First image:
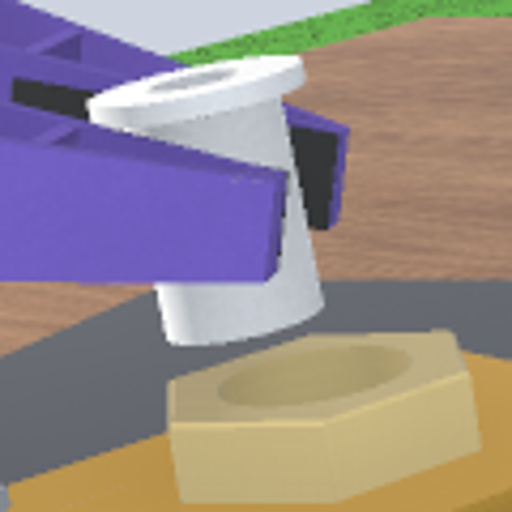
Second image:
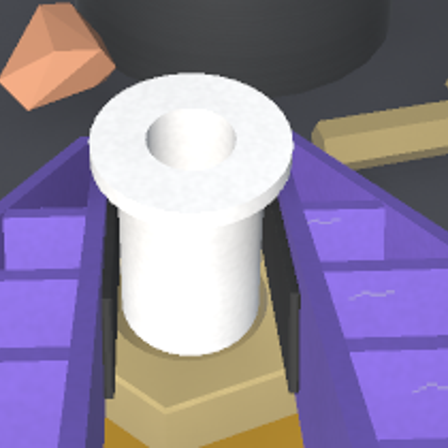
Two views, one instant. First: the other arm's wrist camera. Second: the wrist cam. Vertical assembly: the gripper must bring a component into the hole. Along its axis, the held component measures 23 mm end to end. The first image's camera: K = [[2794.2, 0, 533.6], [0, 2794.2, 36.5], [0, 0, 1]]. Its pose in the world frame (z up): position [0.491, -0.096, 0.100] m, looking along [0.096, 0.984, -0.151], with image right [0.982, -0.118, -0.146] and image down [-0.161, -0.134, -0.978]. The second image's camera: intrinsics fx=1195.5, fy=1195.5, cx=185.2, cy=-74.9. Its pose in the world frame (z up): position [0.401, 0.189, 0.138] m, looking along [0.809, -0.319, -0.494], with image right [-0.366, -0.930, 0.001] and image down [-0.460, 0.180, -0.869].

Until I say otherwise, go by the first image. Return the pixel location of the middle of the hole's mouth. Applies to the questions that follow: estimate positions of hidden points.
(315, 375)
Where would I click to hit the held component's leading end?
(245, 320)
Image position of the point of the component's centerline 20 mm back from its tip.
(200, 108)
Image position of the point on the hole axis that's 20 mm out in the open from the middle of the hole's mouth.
(280, 162)
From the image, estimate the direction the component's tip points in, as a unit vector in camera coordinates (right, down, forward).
[0.19, 0.97, 0.14]
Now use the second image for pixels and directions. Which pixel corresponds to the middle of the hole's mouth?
(187, 295)
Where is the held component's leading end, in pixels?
(190, 298)
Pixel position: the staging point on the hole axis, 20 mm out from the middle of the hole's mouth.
(187, 159)
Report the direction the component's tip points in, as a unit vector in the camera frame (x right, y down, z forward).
[0.00, 0.85, 0.53]
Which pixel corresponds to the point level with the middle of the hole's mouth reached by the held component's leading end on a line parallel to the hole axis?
(190, 335)
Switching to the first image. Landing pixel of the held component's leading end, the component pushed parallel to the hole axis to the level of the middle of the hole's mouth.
(255, 380)
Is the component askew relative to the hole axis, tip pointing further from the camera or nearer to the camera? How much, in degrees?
Nearer, 1.1 degrees
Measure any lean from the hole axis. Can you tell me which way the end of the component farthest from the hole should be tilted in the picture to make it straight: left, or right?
Right
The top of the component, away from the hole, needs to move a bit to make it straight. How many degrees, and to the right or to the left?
2.3° to the right
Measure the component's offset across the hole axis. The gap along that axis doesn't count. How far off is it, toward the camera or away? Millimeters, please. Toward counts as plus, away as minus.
-2 mm
